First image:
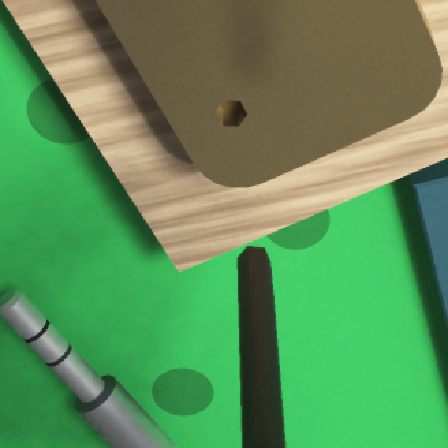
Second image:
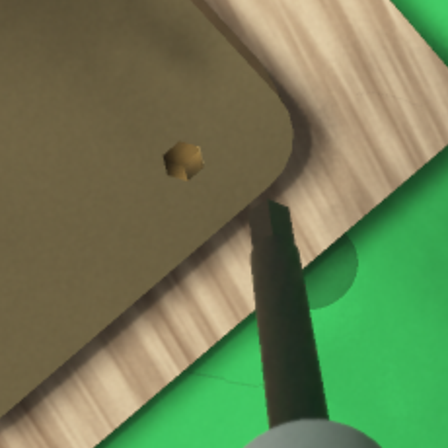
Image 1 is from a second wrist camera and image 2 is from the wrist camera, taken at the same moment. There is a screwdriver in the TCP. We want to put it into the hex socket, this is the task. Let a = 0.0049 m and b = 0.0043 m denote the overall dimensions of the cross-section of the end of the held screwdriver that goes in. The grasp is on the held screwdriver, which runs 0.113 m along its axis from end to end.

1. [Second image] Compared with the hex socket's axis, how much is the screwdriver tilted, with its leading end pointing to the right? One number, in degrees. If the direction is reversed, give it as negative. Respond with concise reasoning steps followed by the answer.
Leading end at (269, 219)
30 mm back along its center line: (288, 348)
If it were straight, that would be at (320, 344)
The difference has a component of 31.8 px to the left
At about 11.43 px/mm, that's 31.8 / 11.43 = 2.8 mm
Its rear end leans asin(2.8 / 30) = 5° that way, so its leading end points to the right
Answer: 5
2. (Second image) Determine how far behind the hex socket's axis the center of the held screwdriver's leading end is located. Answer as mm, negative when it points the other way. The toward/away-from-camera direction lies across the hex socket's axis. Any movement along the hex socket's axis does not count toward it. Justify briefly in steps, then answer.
The second image: leading end at (269, 219), hex socket at (183, 161)
The first image: leading end at (254, 258), hex socket at (231, 113)
Let g be the gap along the axis, d the offset away from the second image's camera, and s the offset to the right in the second image
s ≈ 6.9 mm
In the second image it looks 8.4 mm out along the axis: 0.35 g + 0.94 d - 0.04 s = 8.4
In the first image it looks 20.5 mm out along the axis: 0.45 g + 0.08 d + 0.89 s = 20.5
Solving: g = 32.4 mm, d = -2.8 mm
Answer: -2.8
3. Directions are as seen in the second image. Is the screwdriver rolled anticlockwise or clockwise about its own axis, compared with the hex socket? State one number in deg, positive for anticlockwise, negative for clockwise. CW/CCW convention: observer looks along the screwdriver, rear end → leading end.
-5
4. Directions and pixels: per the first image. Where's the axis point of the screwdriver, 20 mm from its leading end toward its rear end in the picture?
(257, 331)
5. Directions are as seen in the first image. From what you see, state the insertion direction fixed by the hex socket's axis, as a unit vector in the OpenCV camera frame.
[-0.03, -0.57, 0.82]
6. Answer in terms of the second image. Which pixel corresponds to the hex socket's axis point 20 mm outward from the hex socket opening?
(202, 221)
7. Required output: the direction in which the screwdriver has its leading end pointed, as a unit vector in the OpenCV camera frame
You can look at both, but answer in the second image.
[-0.10, -0.33, 0.94]
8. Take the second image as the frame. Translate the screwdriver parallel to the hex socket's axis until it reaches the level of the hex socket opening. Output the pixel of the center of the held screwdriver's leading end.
(229, 121)
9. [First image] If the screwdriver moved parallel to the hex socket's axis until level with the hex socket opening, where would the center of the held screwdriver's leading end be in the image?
(252, 149)
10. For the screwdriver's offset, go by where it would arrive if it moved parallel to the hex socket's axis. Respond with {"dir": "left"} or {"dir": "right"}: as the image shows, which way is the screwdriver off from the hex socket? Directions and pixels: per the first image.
{"dir": "right"}
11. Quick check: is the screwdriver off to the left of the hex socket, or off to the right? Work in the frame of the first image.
It's off to the right.
